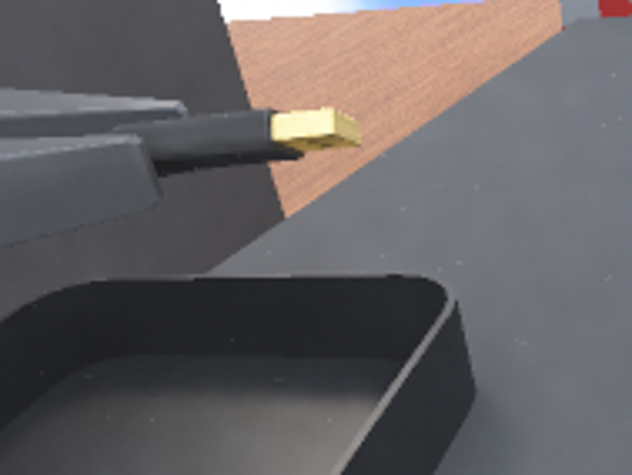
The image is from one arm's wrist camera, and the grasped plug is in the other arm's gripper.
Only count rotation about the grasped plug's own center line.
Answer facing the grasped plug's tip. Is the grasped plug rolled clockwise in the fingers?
yes
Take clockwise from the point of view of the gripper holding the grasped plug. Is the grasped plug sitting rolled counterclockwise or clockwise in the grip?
counterclockwise
